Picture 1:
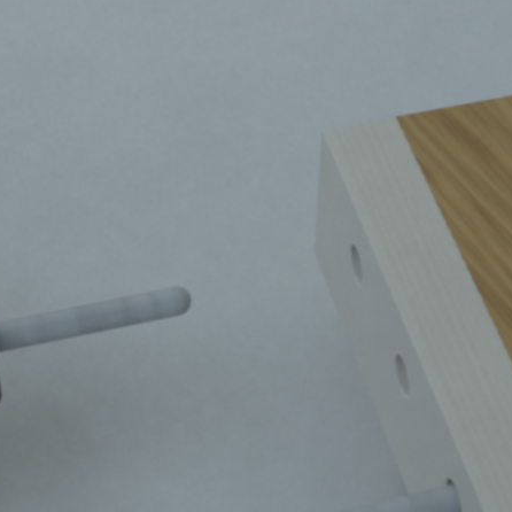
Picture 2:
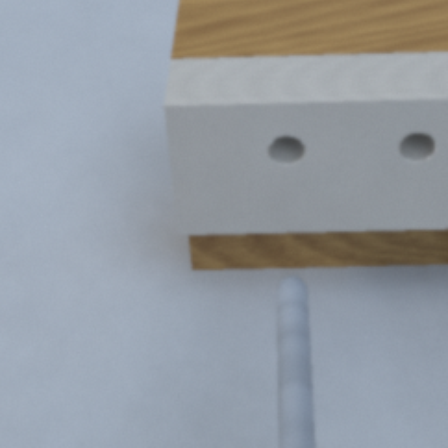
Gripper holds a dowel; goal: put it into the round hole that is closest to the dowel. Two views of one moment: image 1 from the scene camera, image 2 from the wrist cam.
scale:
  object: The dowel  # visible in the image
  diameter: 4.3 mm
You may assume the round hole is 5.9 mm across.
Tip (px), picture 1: [190, 298]
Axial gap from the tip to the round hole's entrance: 25.3 mm
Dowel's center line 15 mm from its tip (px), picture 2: [294, 380]
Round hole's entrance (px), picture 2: [286, 151]
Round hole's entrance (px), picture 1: [355, 264]
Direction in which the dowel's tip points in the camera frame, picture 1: [0.96, -0.17, 0.21]

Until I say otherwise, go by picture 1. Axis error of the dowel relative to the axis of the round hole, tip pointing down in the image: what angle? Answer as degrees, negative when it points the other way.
0
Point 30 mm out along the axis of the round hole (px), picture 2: [290, 309]
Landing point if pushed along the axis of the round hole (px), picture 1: [356, 265]

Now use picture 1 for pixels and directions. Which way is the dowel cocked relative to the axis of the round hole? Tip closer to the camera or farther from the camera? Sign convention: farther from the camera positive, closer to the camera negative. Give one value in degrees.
0

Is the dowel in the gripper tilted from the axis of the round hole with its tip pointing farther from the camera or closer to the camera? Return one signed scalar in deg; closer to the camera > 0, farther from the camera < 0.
0
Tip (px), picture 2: [291, 279]
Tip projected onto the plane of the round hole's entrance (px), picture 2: [288, 150]

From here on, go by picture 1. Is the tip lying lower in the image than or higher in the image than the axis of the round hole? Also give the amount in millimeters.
0.1 mm lower

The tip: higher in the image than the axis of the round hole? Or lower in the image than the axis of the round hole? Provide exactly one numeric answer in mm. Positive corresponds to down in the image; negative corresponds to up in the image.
+0.1
